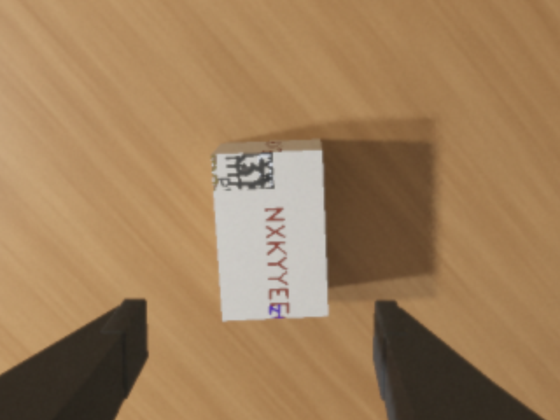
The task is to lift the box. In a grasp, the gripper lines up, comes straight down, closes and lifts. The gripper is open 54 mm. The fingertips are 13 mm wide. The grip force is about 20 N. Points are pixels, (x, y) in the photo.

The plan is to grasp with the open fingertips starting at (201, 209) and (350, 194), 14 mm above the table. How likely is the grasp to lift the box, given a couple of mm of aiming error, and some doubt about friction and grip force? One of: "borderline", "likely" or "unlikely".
likely
